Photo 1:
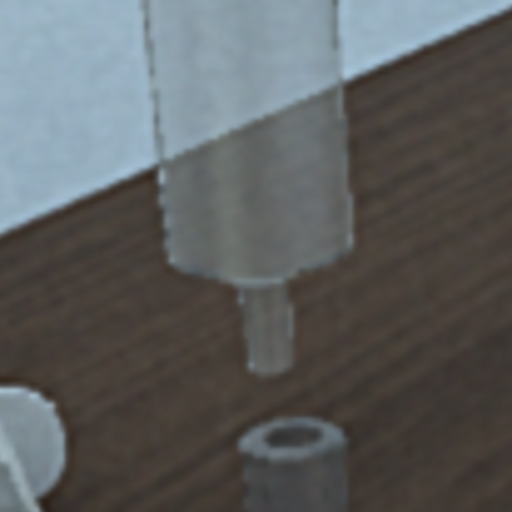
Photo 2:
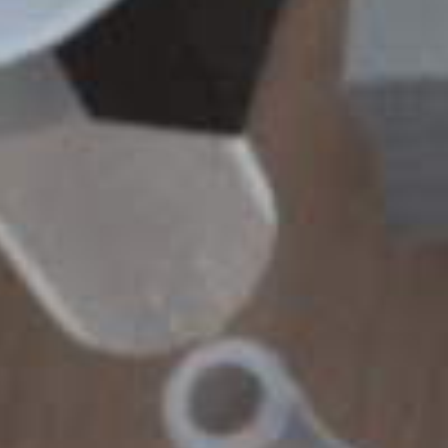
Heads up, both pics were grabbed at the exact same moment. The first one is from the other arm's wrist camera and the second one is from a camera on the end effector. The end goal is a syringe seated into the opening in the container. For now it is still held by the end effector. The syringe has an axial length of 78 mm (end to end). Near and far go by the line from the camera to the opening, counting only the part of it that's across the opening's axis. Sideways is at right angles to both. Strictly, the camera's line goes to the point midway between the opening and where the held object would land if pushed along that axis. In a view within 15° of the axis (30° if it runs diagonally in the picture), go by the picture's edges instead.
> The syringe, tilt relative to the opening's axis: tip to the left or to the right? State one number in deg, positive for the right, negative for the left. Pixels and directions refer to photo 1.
0.5
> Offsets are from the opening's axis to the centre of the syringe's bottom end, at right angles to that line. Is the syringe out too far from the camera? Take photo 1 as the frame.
No
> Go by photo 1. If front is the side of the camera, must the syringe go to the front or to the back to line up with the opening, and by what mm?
To the back, 3 mm.
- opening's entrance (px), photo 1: (292, 436)
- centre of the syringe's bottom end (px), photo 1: (270, 367)
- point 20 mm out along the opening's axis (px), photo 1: (280, 262)
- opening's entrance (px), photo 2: (224, 398)
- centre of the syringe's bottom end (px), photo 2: (202, 316)
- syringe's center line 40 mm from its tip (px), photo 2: (34, 37)
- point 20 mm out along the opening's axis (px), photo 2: (150, 291)
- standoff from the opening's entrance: 9 mm
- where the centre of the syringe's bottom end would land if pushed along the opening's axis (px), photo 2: (233, 364)
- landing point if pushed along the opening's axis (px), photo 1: (276, 446)
